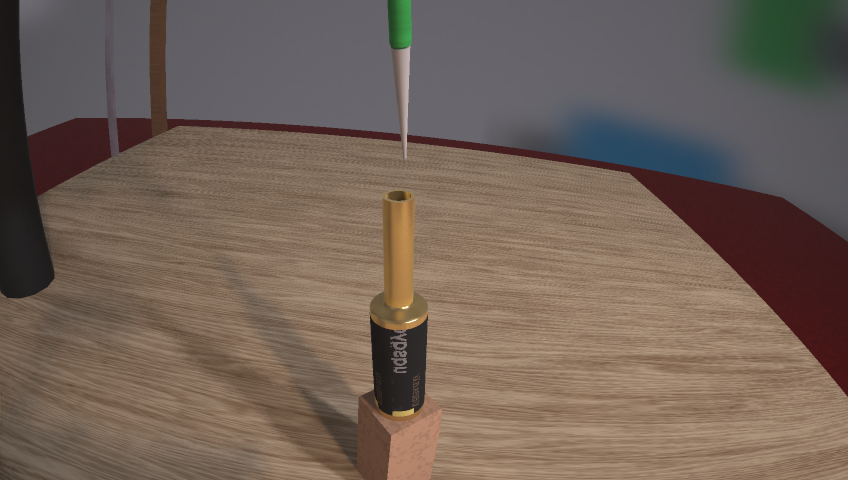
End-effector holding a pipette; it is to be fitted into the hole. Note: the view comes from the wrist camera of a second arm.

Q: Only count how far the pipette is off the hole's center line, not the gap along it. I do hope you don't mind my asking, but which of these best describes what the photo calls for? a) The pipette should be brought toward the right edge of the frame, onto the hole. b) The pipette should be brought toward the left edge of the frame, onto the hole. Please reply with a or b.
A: b

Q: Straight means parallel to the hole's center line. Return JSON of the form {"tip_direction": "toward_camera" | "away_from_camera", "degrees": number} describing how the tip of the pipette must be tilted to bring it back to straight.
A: {"tip_direction": "toward_camera", "degrees": 18}

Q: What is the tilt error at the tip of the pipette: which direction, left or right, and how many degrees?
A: Right, 2°

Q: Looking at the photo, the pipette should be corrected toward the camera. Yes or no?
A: Yes
